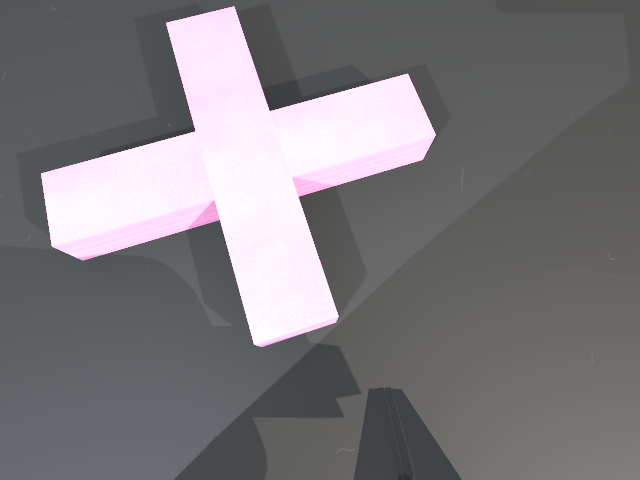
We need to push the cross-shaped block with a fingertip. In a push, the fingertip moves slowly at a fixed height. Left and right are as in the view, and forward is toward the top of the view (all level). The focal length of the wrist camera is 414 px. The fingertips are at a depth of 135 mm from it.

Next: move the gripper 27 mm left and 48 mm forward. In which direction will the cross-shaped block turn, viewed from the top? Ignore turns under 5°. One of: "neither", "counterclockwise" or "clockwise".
neither

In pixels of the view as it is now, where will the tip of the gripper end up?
(300, 259)
